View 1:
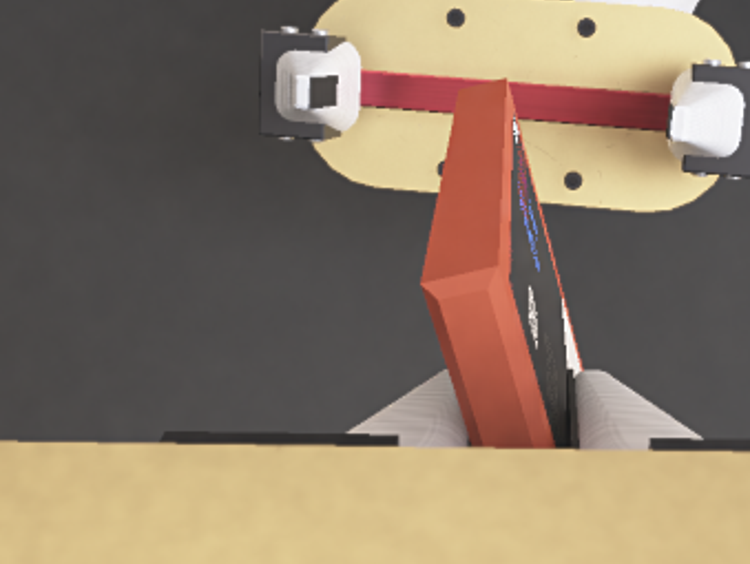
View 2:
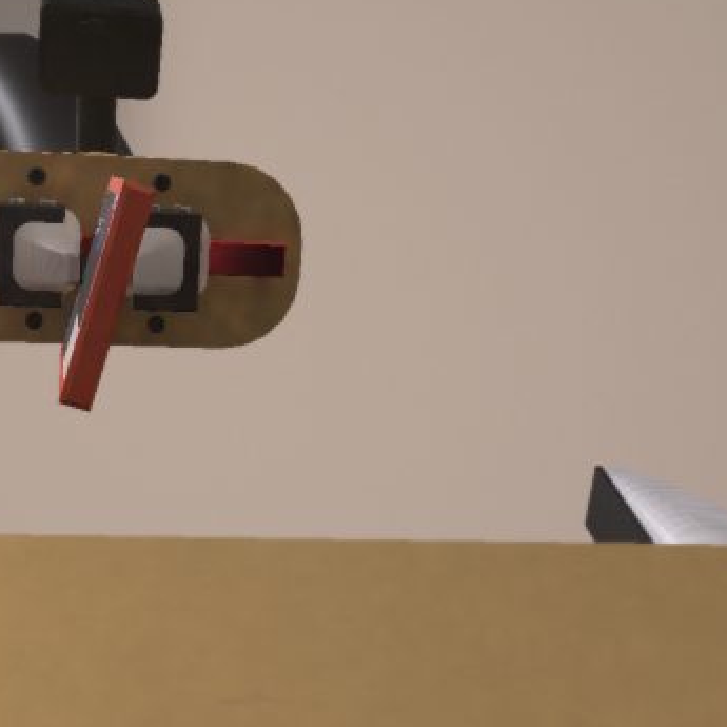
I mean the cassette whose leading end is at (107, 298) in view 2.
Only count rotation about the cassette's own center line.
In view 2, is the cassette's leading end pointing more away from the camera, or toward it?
Toward
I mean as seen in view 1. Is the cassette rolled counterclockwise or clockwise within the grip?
Counterclockwise
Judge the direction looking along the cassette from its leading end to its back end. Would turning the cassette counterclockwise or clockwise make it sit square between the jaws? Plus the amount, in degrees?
Counterclockwise, 14.6 deg
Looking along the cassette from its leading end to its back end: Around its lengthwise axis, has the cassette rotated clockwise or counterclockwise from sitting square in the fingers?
Clockwise
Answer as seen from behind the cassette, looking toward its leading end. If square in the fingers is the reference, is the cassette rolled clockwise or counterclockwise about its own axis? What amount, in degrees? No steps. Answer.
Counterclockwise, 14.6 deg
